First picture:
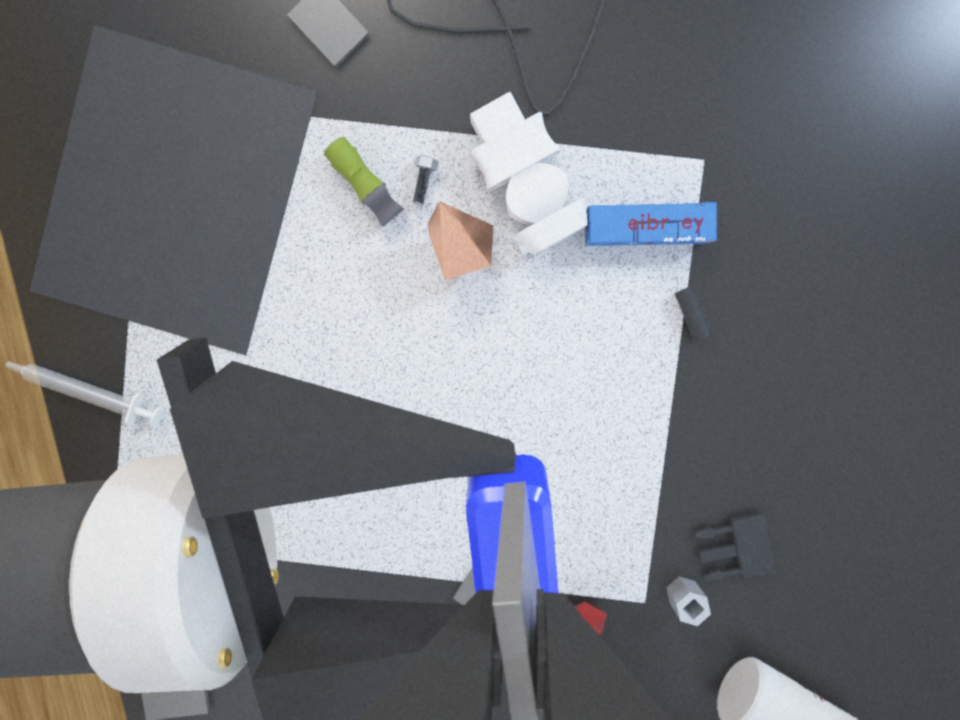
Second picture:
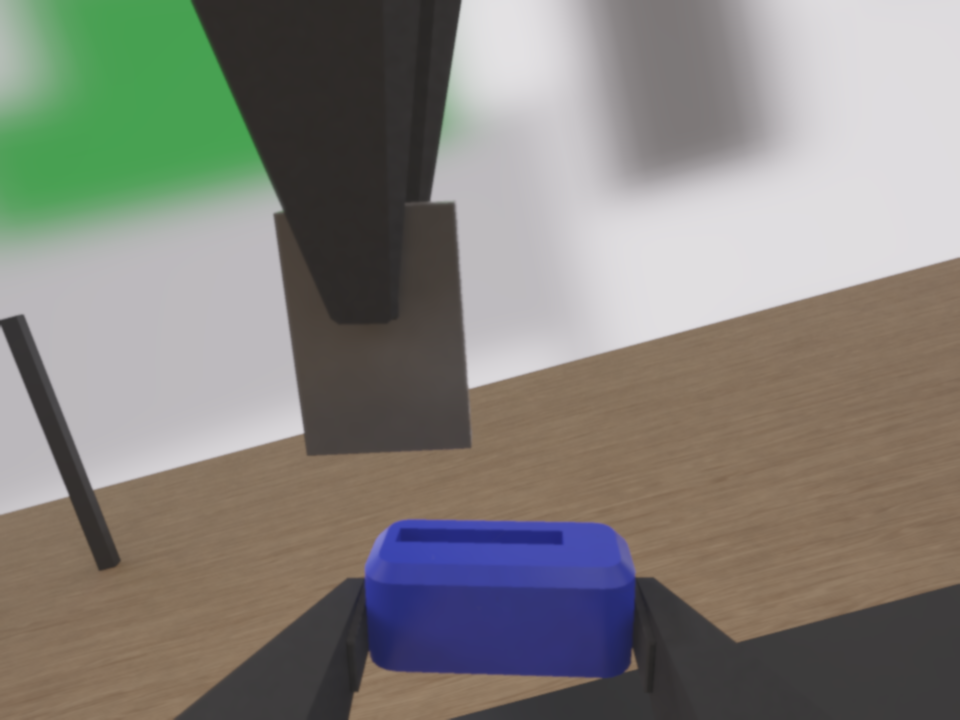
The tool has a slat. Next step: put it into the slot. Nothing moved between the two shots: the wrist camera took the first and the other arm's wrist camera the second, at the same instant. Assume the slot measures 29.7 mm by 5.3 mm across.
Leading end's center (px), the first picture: (523, 542)
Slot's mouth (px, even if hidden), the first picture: (521, 560)
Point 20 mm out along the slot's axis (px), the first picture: (524, 614)
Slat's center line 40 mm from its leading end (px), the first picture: (518, 672)
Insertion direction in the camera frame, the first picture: [0.02, -0.32, 0.95]
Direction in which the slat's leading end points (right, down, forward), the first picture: [0.08, -0.28, 0.96]
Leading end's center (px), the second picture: (390, 447)
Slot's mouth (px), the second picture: (479, 536)
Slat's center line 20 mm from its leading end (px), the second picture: (379, 338)
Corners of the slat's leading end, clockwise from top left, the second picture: (312, 446), (472, 438), (471, 448), (306, 456)
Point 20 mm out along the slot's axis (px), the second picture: (478, 429)
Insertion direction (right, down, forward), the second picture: [0.01, 0.97, 0.23]
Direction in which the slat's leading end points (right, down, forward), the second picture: [0.06, 0.96, 0.29]
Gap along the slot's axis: 16.2 mm
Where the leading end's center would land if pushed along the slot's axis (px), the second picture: (394, 531)
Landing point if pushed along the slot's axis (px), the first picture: (520, 504)
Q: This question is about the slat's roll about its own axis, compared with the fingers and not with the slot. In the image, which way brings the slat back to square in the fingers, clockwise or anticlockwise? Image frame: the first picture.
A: clockwise
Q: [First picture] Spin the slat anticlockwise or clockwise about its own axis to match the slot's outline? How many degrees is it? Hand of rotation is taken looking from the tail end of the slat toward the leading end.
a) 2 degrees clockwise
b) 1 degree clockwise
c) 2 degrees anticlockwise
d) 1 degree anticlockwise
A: a
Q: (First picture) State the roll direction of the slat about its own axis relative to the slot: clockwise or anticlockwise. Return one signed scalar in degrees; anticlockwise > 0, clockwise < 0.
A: 2
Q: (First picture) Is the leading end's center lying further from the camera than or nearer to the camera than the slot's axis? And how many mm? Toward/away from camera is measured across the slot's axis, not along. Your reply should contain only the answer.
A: Nearer, 15.7 mm
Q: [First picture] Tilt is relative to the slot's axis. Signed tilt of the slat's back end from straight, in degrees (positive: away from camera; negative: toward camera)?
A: -2°
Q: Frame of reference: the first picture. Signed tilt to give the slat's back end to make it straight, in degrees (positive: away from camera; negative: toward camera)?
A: +2°
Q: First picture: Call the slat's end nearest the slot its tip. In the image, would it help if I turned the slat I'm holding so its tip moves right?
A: No
